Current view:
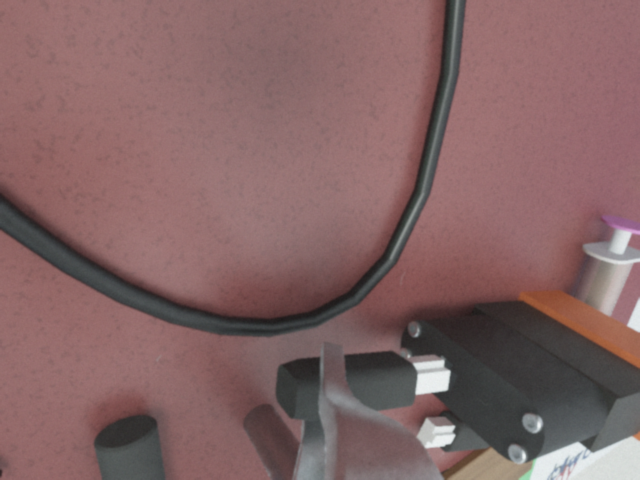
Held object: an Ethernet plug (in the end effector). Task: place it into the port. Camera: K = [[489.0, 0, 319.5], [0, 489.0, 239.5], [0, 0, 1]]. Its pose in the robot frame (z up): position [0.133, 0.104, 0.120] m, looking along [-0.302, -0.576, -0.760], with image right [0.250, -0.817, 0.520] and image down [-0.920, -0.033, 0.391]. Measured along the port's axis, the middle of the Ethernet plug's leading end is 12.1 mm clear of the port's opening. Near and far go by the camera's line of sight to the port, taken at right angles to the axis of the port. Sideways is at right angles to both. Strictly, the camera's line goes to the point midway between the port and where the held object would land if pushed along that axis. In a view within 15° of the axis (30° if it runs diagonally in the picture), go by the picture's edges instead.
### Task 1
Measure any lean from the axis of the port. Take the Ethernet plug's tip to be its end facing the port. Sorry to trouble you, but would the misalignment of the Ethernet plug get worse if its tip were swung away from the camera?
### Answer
No
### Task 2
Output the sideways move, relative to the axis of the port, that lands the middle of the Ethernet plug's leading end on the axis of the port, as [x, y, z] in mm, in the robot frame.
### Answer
[-6.5, 0.0, -6.4]
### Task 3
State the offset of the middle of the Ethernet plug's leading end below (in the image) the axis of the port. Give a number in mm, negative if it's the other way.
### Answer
0
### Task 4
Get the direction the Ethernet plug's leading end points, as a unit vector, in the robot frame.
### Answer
[0.06, -0.99, 0.13]
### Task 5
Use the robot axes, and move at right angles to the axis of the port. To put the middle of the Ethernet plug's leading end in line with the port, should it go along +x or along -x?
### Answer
-x
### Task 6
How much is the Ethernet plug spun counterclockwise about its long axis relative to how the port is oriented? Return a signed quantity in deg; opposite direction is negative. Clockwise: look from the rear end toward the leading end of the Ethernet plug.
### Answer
13
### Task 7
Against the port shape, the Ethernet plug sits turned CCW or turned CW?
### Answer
CCW
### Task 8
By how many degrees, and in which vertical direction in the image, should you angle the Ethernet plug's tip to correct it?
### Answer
3° up
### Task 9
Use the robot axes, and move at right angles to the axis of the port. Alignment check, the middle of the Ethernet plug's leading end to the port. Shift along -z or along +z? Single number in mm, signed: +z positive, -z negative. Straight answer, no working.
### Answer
-6
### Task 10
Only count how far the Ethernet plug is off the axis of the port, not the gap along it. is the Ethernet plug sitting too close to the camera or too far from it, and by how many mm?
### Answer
too close to the camera, 9 mm
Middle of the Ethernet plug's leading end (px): (437, 373)
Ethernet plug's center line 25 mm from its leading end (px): (375, 380)
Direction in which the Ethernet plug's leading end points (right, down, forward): [0.89, 0.03, 0.46]
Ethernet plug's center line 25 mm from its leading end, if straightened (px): (382, 383)
